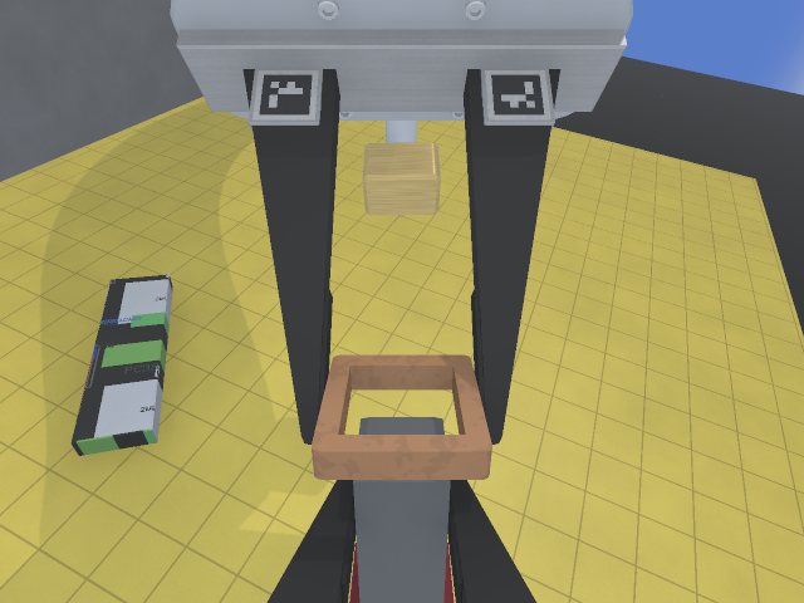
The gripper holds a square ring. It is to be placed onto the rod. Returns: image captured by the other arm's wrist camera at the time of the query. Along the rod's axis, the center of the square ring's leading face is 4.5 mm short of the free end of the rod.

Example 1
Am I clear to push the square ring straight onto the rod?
Yes. It's lined up and straight, so slide it straight on.
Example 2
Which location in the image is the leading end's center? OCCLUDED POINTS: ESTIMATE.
(401, 422)
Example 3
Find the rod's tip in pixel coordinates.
(401, 440)
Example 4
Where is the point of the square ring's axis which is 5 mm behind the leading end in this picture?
(401, 402)
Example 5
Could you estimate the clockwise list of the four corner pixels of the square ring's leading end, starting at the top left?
(335, 379), (468, 379), (490, 481), (312, 481)
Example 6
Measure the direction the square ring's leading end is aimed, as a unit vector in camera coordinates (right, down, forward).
[0.00, 0.91, 0.41]
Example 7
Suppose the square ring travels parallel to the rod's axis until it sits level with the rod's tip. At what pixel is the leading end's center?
(401, 440)
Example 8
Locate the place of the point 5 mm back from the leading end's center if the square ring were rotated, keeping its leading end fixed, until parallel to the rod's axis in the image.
(401, 402)
